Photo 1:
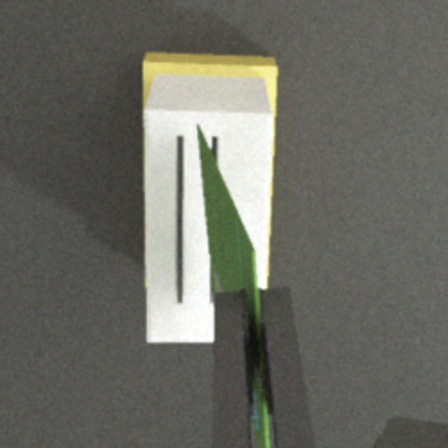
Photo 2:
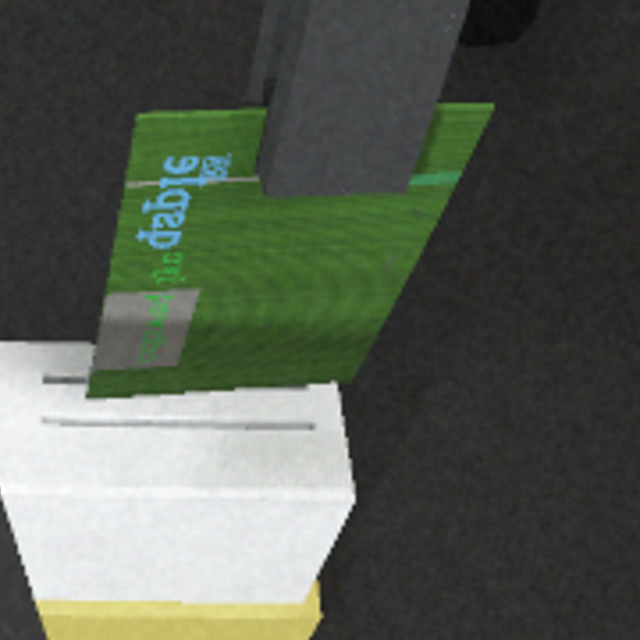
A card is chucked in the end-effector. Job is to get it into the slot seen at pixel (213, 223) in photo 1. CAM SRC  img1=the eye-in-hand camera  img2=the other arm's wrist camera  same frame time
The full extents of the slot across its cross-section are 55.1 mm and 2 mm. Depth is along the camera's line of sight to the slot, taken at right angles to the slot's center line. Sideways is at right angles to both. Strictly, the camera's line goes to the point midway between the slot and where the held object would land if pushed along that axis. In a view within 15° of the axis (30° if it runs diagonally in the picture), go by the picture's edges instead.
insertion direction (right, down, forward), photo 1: [-0.09, -0.38, 0.92]
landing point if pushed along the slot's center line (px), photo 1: (206, 202)
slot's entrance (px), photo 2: (180, 422)
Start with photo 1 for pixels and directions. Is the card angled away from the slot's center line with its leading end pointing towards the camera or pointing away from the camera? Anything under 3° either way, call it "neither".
neither
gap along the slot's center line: 9 mm
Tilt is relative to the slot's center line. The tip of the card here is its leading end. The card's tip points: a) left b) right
a
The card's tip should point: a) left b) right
b
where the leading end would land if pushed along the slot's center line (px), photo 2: (214, 414)
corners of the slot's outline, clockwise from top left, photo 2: (45, 415), (311, 420), (312, 429), (45, 423)
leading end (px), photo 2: (221, 389)
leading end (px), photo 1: (205, 212)
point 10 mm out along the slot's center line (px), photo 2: (188, 393)
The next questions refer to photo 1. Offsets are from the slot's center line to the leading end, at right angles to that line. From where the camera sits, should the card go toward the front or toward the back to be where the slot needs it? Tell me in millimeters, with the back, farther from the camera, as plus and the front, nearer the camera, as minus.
+7 mm
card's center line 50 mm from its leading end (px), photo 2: (274, 248)
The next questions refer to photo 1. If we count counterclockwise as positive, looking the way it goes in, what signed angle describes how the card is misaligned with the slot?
6°
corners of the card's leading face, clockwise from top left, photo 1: (196, 128), (199, 128), (214, 290), (211, 290)
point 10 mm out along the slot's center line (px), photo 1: (212, 236)
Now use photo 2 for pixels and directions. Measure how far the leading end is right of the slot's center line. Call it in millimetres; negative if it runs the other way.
6
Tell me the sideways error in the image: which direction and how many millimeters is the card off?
Right, 6 mm
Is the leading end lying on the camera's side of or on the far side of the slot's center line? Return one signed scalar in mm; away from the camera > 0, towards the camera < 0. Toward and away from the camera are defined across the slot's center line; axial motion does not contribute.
4
